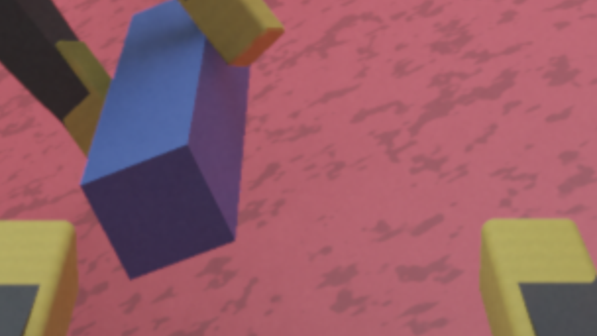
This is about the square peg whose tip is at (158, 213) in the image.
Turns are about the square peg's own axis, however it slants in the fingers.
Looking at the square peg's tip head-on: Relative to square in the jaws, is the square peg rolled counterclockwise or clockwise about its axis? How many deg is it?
22° clockwise
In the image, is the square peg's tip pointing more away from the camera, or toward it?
Toward
